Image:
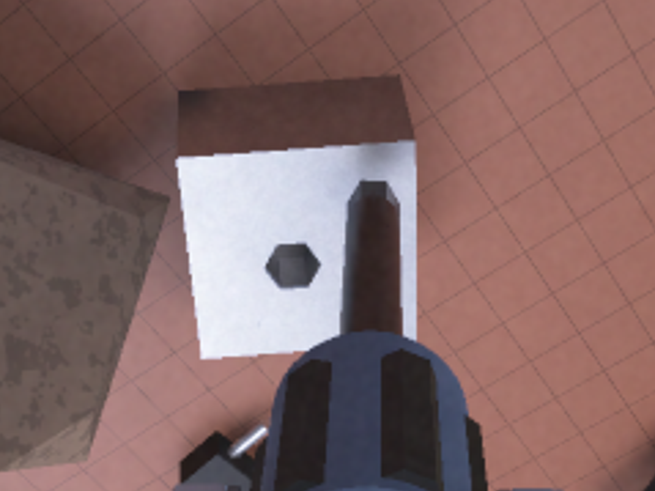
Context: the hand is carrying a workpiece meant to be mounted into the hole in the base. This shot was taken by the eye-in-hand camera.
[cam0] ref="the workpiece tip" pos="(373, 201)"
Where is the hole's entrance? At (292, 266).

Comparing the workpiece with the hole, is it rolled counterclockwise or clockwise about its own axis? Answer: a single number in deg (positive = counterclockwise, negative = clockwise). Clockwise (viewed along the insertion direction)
-3

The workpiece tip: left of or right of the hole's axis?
right

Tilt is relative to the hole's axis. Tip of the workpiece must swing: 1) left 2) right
1

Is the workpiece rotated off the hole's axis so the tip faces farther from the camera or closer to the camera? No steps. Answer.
farther

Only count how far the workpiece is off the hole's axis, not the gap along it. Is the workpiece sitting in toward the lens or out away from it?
in
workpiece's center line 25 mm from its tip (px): (372, 256)
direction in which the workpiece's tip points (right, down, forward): [0.04, -0.59, 0.81]
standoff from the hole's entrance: 7.4 mm
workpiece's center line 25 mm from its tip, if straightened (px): (386, 276)
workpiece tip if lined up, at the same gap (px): (294, 287)
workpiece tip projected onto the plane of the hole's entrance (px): (369, 181)
